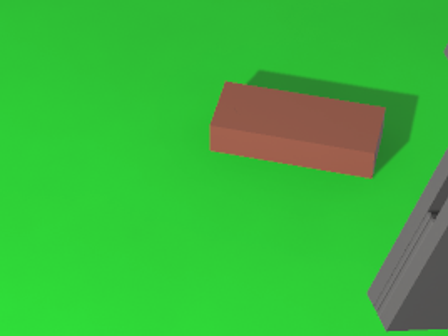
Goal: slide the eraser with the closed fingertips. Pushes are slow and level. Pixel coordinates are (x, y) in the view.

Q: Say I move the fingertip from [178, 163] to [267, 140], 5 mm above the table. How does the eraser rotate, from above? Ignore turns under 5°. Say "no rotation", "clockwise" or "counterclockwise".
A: clockwise
